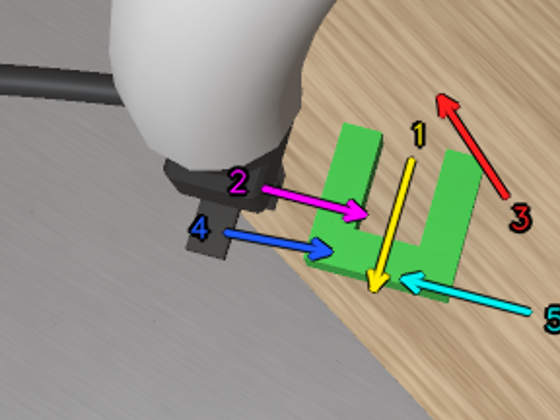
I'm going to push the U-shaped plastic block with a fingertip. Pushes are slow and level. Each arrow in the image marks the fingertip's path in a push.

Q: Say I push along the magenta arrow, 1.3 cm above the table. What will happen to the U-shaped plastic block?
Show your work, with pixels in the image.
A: The push goes from (264, 188) to (363, 214).
In the image, it goes mostly right.
The center of mass is at (393, 221).
The push's line passes through the center of mass.
Pushing right, through the center of mass, slides it with almost no turn.
Answer: It slides along with almost no turn.
